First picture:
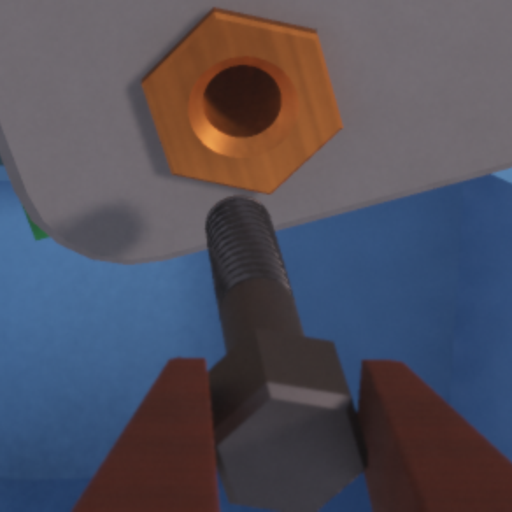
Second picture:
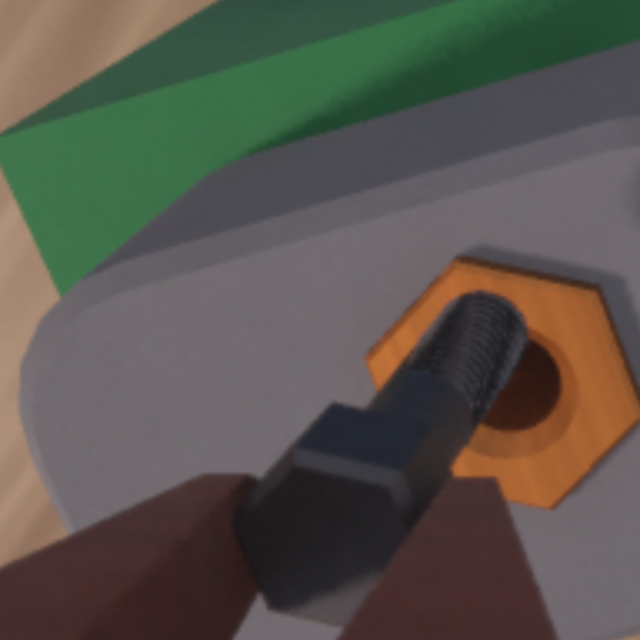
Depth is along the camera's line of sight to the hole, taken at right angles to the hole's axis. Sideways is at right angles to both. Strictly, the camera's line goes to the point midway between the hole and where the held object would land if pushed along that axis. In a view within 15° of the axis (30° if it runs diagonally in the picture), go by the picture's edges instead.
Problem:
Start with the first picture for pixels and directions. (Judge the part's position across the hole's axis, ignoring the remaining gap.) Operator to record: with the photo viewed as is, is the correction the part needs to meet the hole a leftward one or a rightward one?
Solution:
Rightward
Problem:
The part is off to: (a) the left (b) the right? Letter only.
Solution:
a
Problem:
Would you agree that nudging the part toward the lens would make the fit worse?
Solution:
No
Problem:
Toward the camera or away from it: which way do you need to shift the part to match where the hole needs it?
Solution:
Toward
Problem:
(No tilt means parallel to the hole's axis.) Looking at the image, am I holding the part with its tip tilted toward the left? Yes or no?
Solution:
Yes
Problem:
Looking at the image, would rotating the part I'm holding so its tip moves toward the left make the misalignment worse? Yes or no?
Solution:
Yes
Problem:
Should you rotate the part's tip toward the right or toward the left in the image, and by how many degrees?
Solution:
Toward the right, 2°
